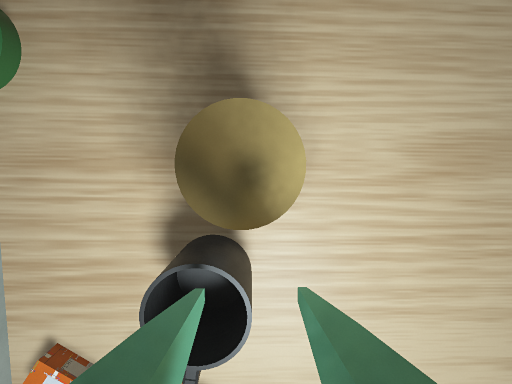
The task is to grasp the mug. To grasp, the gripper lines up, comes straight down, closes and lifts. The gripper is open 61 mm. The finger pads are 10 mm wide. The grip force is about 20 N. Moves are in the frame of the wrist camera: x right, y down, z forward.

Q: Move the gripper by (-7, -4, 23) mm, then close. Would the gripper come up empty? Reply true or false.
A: false

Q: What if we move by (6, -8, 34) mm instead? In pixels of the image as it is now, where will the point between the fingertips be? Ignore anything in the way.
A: (259, 265)

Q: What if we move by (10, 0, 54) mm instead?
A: (263, 266)

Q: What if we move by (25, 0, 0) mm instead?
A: (289, 294)

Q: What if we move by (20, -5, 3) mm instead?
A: (280, 284)

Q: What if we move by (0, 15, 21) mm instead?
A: (251, 301)

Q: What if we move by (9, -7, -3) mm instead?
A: (264, 285)

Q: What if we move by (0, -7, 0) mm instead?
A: (251, 283)
